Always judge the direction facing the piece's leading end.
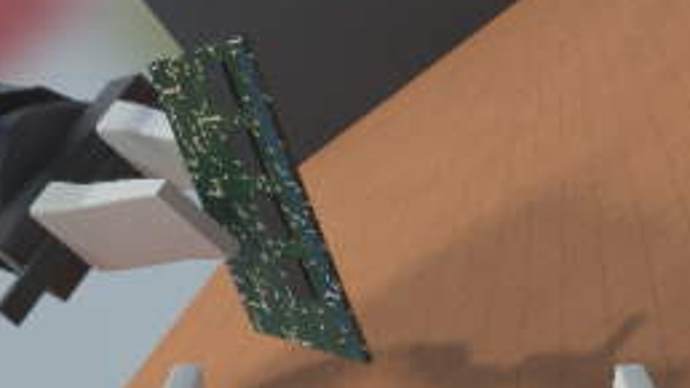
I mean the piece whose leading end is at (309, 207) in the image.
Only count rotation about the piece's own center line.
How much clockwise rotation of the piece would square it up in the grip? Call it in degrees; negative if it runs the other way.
-26.8
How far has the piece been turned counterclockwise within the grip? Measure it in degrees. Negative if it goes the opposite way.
-26.8
